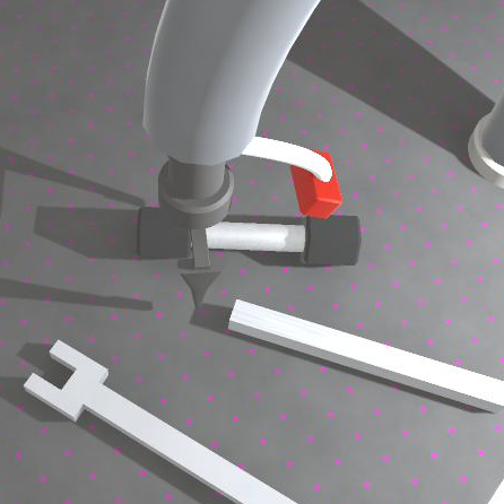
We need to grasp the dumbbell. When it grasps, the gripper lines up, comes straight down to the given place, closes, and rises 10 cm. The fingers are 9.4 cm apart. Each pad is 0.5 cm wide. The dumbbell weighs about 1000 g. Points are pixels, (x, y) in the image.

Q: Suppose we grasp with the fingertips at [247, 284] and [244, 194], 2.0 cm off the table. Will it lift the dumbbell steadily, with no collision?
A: Yes
